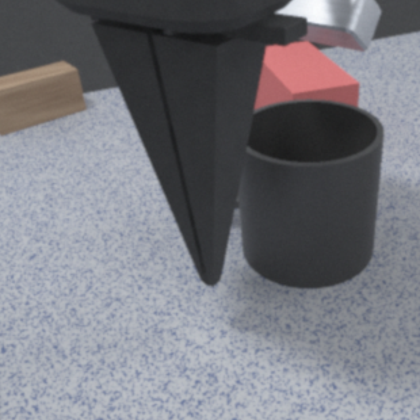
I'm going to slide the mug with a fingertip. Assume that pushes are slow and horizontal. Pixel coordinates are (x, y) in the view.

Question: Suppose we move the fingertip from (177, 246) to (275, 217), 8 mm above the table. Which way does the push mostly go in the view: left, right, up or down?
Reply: right

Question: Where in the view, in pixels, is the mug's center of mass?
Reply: (298, 198)

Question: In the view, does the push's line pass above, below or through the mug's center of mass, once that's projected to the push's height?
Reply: Above it

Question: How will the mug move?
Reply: It slides, and turns clockwise by about 25° (seen from above).
